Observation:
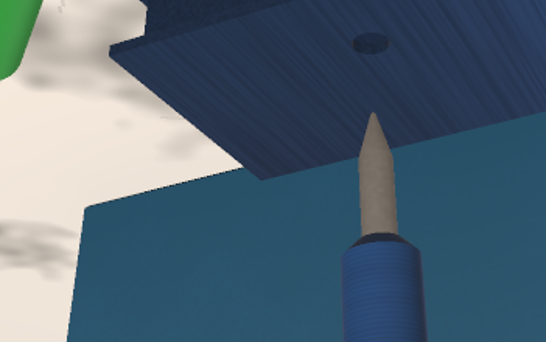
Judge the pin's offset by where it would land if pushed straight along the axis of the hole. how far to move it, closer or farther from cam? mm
closer, 4 mm
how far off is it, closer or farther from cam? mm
farther, 4 mm
